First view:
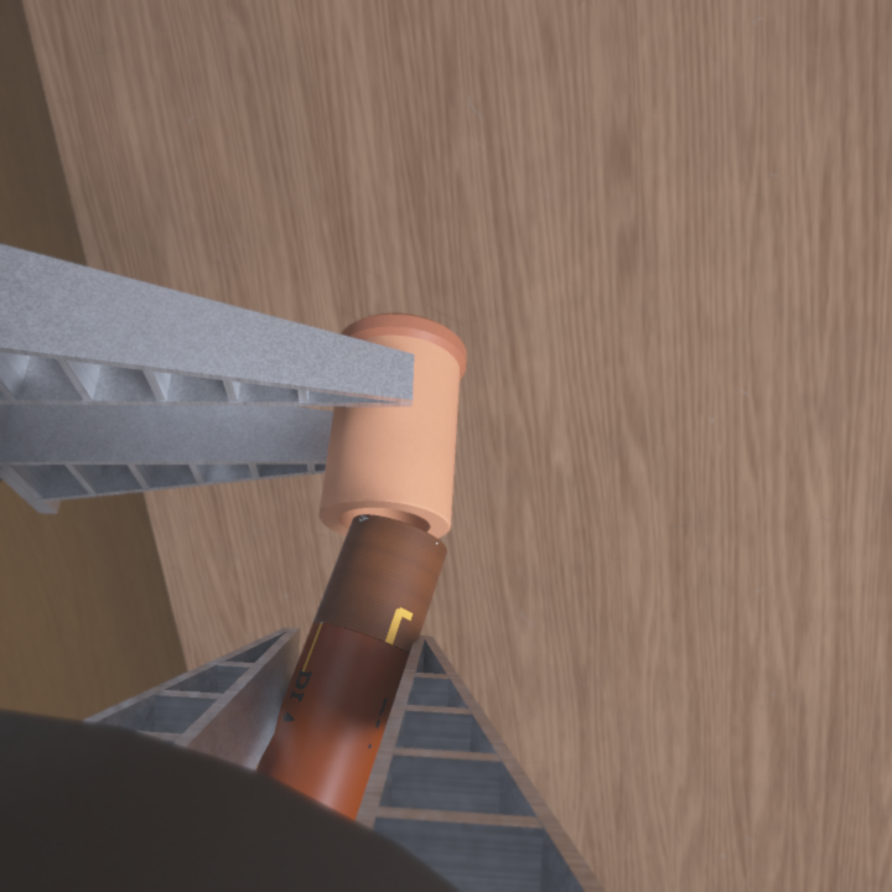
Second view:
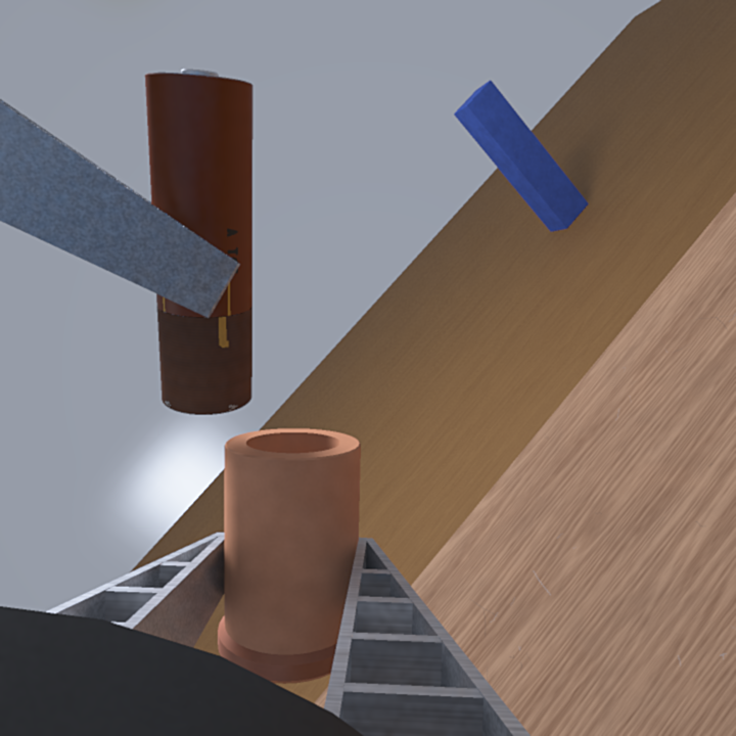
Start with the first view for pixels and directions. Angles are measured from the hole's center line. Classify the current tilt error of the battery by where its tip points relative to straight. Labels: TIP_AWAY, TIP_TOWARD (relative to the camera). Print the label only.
TIP_TOWARD

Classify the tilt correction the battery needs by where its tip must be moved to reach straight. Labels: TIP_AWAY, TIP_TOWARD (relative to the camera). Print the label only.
TIP_AWAY

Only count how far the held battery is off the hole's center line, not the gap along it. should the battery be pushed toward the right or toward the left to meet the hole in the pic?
toward the left

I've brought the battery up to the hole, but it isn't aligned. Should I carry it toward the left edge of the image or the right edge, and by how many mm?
The left edge, 3.7 mm

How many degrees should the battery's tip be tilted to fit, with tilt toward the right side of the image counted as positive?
-14°

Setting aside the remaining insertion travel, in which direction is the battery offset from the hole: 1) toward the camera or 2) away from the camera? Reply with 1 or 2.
1

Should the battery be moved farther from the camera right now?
Yes
